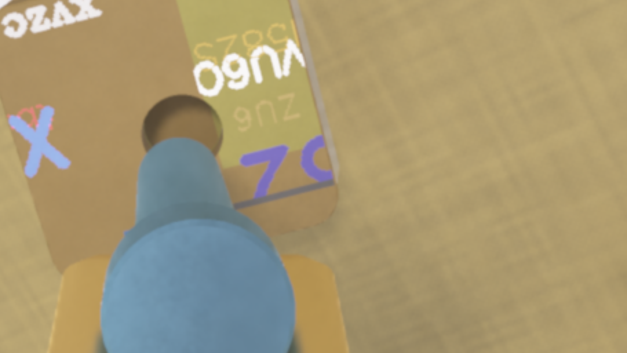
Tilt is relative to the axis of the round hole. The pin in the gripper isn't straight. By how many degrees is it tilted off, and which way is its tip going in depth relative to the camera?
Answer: 7°, tip away from the camera

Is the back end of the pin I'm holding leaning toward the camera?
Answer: Yes.

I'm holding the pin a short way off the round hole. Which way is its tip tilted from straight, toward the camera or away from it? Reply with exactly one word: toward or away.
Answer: away

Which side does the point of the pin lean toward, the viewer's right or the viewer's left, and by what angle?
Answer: The viewer's left, 3°
